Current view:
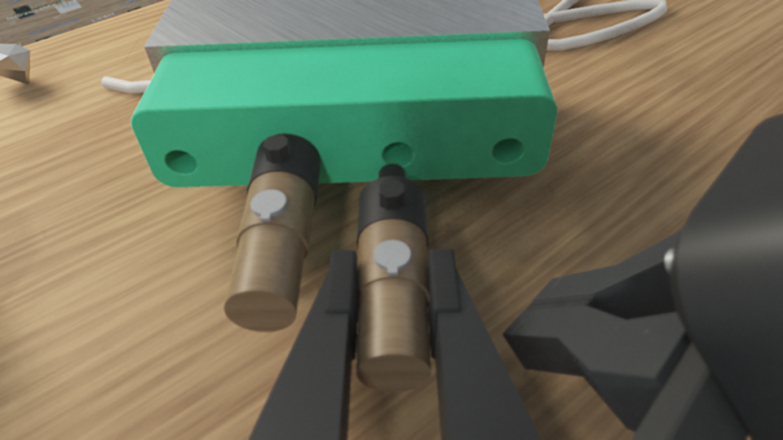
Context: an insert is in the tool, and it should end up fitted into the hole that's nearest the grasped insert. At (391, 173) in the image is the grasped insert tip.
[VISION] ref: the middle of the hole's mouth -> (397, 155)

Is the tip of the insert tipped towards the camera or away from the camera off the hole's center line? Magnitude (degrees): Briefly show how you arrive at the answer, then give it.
If it were straight, the insert would be seen about 41° from end-on
It's seen about 41° from end-on
Its back end leans 41 - 41 = 0°
Answer: 0°
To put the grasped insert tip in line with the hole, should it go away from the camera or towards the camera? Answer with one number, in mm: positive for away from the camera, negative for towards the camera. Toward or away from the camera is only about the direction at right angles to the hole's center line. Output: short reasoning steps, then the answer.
Tip at (391, 173), hole at (397, 155)
Gap along the axis ≈ 1.3 mm
Pushed straight in, it lands at (391, 170)
Its miss has a component of 15.3 px away from the camera
Scale that way ≈ 2.5 px/mm
Offset = 15.3 / 2.5 = 6.1 mm
Answer: -6.1
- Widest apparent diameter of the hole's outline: 31 px
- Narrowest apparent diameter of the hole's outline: 24 px
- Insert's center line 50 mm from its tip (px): (393, 305)
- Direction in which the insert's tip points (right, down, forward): [0.00, -0.72, 0.70]
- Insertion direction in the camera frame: [0.00, -0.72, 0.70]
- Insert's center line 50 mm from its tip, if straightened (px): (393, 305)
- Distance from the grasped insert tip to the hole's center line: 6.4 mm
